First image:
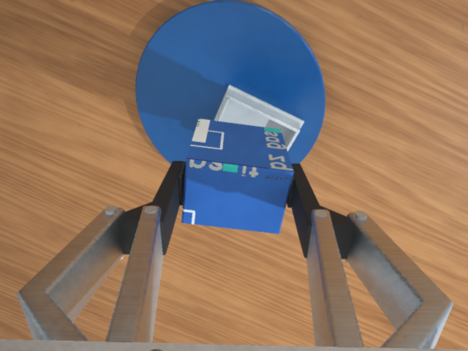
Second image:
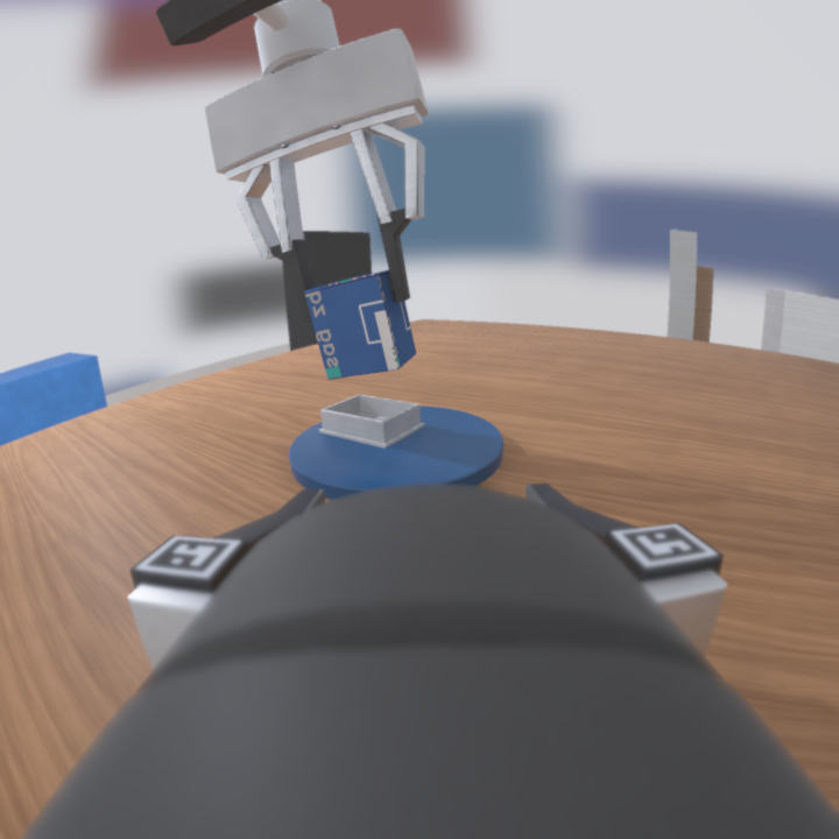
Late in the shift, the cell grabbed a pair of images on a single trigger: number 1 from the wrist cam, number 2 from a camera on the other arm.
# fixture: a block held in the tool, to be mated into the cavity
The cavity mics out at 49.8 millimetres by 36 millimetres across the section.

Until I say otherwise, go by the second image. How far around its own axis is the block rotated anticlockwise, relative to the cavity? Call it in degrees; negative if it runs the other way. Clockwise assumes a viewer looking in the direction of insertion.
+16

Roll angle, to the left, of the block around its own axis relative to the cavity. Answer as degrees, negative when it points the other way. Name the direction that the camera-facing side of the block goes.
-16
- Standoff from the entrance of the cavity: 27.8 mm
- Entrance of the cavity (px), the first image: (250, 138)
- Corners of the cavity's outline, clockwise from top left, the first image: (228, 99), (296, 132), (271, 173), (208, 143)
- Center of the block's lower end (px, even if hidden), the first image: (236, 150)

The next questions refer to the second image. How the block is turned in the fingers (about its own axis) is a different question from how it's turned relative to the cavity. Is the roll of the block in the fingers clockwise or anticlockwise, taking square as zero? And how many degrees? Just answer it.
Clockwise, 6 deg
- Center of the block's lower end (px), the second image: (373, 367)
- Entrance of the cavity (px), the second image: (369, 406)
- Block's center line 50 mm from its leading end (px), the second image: (354, 290)
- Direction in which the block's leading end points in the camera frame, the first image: [0.01, -0.46, 0.89]

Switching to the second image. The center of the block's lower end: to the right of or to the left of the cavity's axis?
Right

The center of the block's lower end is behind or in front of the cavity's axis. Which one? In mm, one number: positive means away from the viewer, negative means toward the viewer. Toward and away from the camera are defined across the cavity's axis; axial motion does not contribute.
-5.0

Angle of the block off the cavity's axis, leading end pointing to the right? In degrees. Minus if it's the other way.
+10
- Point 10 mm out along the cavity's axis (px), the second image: (368, 392)
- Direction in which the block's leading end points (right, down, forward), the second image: [0.21, 0.92, 0.34]
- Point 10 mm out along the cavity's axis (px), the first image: (248, 144)
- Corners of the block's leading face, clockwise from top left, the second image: (330, 379), (352, 364), (415, 355), (398, 369)
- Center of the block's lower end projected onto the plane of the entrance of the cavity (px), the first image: (243, 132)
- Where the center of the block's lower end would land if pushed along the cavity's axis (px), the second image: (376, 408)
